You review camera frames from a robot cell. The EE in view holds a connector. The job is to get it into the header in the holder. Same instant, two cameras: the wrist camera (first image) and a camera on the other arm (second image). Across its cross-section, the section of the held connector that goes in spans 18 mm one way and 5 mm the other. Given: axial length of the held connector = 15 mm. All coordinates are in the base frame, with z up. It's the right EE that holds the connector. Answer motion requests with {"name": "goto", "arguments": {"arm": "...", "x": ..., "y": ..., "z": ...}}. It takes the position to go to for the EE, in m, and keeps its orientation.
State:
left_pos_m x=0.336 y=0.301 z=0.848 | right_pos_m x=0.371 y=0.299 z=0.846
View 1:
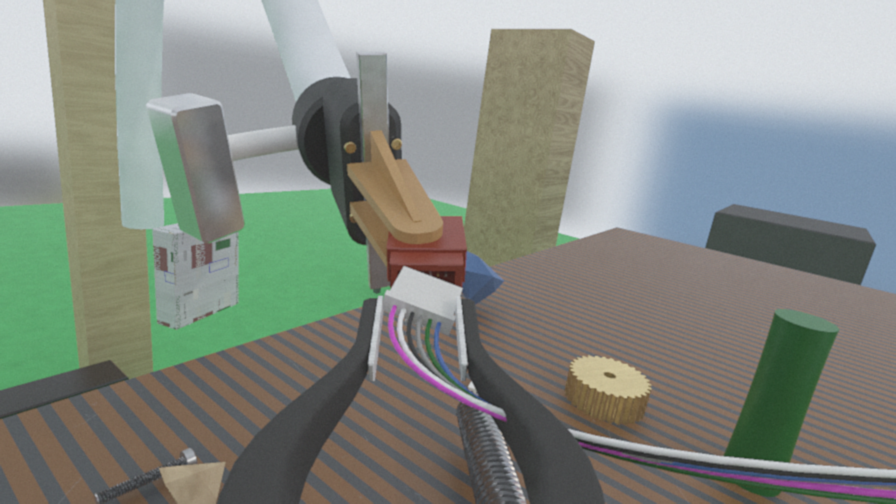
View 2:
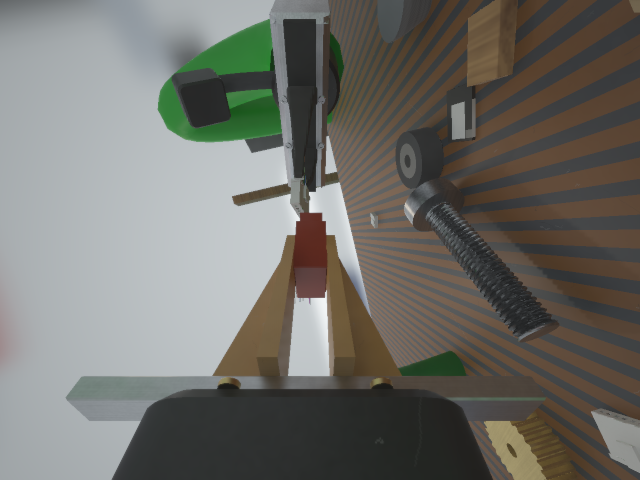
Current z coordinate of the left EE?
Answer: 0.848 m
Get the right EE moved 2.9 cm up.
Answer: {"name": "goto", "arguments": {"arm": "right", "x": 0.371, "y": 0.299, "z": 0.875}}
